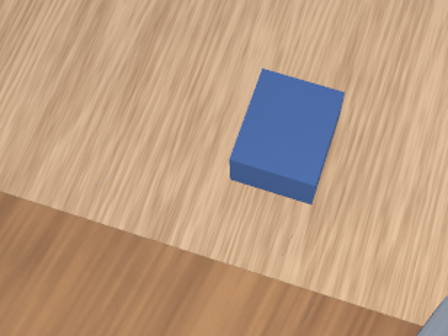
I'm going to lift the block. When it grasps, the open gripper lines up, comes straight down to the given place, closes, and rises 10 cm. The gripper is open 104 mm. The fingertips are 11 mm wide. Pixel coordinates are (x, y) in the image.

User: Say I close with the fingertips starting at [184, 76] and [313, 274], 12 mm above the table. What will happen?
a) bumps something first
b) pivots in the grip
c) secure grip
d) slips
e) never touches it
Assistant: d
